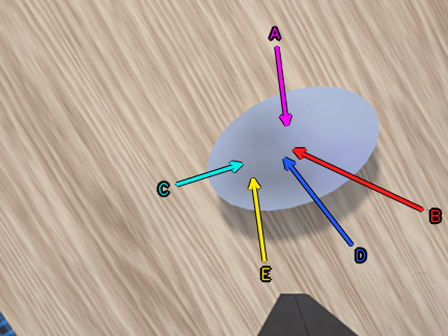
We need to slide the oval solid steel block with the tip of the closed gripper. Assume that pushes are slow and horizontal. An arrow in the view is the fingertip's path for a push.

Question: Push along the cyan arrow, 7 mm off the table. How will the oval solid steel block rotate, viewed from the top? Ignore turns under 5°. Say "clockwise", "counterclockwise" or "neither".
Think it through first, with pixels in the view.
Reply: The push goes from [177, 184] to [240, 164].
In the view, it goes mostly right.
The center of mass is at [290, 148].
The push's line passes through the center of mass.
Pushing right, through the center of mass, slides it with almost no turn.
Answer: neither
